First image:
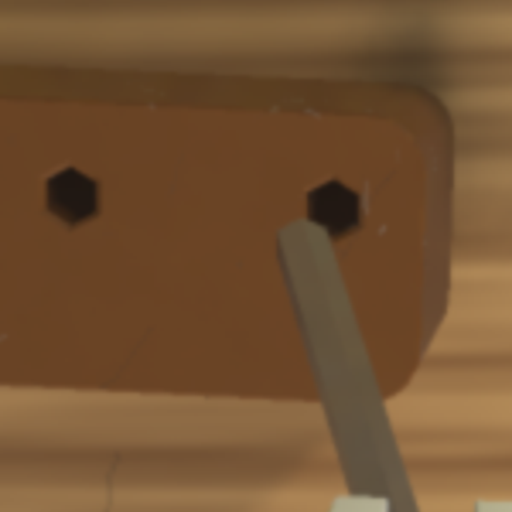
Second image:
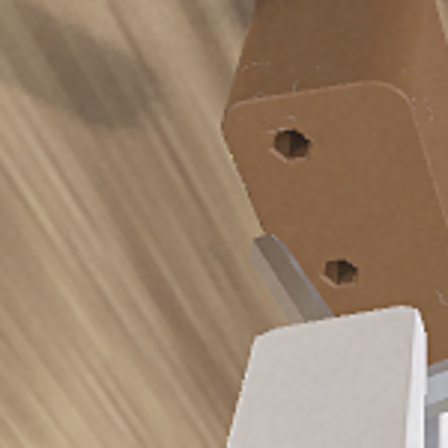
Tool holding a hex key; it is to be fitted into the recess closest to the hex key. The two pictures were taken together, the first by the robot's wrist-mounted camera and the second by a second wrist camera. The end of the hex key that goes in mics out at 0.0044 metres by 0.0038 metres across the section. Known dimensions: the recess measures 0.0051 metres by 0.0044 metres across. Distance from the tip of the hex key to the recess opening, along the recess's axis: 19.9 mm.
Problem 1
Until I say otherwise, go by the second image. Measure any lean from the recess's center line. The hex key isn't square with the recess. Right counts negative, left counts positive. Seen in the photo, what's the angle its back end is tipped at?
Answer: -13.9°
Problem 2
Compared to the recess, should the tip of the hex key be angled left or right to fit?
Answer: Right.
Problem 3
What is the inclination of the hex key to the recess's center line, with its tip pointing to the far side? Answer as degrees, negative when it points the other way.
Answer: 28.8
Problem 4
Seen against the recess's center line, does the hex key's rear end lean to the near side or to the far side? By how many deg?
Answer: 28.8° to the near side
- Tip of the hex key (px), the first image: (300, 239)
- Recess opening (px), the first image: (332, 209)
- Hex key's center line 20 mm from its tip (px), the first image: (348, 392)
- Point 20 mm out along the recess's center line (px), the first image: (300, 241)
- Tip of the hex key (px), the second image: (266, 249)
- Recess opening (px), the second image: (290, 146)
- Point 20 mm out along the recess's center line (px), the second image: (267, 249)
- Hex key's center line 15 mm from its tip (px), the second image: (291, 288)
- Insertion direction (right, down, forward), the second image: [0.06, -0.71, 0.70]
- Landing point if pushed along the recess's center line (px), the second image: (289, 146)
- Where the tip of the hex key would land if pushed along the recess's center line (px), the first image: (332, 207)
